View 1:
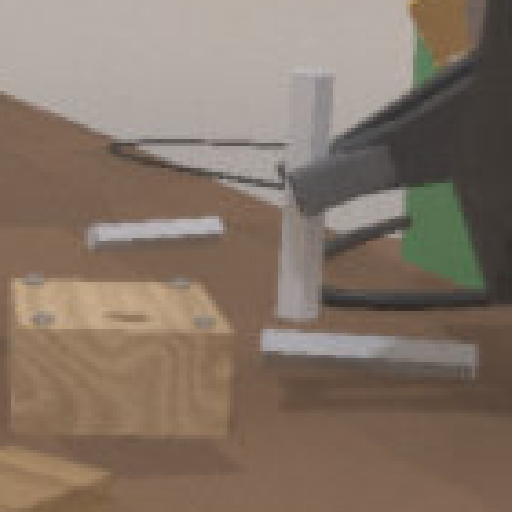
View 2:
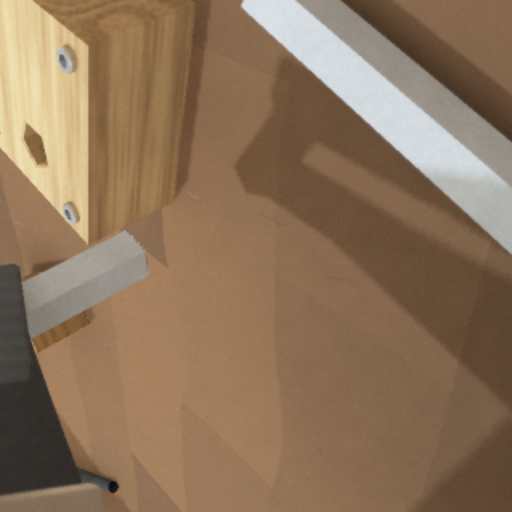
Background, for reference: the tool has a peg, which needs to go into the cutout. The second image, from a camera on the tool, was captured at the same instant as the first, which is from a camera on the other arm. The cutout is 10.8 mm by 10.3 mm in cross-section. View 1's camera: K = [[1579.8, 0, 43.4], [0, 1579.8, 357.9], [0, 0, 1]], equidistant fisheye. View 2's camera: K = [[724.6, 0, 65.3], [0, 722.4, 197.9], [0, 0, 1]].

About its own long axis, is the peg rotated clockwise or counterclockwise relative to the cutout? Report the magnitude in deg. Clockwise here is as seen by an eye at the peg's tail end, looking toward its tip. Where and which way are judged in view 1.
clockwise, 3°

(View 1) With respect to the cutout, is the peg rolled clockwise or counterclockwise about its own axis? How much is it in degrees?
clockwise, 3°

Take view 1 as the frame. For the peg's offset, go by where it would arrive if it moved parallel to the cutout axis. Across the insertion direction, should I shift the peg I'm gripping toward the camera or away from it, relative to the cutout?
I should shift it toward the camera.

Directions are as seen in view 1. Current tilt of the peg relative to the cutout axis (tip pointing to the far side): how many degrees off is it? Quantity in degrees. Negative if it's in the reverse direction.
0

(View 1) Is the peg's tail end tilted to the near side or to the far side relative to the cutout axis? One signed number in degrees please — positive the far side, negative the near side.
0

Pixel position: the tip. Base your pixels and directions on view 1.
[296, 318]

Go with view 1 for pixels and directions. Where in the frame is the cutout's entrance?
[128, 316]

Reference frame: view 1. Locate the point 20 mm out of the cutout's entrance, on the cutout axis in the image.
[132, 223]

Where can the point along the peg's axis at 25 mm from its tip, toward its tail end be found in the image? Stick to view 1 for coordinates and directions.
[303, 204]

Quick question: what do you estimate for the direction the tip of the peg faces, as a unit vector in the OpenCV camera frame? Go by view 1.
[-0.03, 0.97, 0.24]

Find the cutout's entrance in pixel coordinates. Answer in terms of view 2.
[34, 146]

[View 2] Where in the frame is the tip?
[136, 252]

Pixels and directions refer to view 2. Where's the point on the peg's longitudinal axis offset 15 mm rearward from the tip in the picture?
[68, 288]

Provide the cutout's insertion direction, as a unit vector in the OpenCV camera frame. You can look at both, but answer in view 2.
[0.84, -0.40, 0.37]

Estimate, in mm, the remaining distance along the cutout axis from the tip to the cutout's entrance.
0.2 mm

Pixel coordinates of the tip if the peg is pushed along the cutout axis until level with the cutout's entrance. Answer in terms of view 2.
[137, 251]

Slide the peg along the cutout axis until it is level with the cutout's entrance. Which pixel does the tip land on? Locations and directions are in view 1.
[296, 319]
